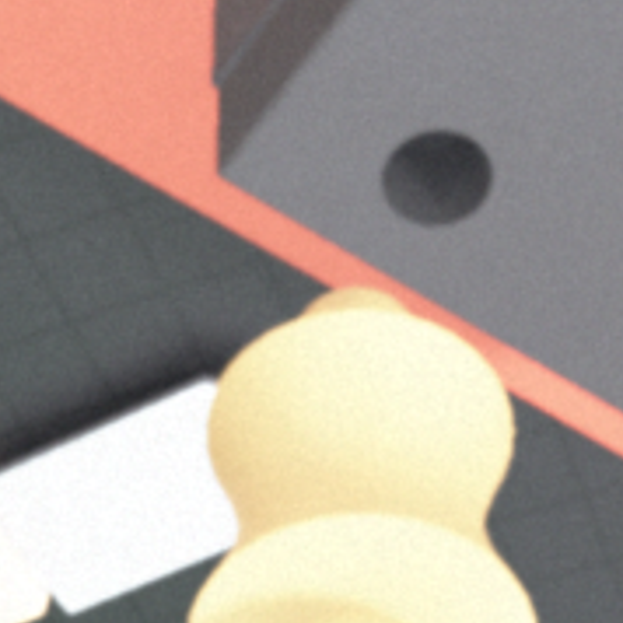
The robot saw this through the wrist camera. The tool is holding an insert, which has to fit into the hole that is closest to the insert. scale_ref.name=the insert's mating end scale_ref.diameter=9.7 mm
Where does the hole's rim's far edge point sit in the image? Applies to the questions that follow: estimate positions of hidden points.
x=440, y=226
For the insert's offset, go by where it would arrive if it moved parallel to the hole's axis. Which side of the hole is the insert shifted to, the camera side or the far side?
The camera side, 5 mm.
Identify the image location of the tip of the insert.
x=355, y=335
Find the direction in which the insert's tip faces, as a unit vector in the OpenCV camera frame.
[0.03, -0.65, 0.76]
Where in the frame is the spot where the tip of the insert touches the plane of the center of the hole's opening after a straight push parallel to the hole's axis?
x=343, y=143
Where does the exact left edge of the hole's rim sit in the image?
x=382, y=186
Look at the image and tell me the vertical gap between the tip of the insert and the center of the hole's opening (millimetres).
30 mm
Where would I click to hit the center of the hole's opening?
x=436, y=180
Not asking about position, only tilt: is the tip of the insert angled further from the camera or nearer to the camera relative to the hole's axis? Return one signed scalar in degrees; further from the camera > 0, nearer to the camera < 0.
+2
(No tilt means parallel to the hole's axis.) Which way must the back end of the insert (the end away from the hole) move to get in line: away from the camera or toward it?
Away from the camera
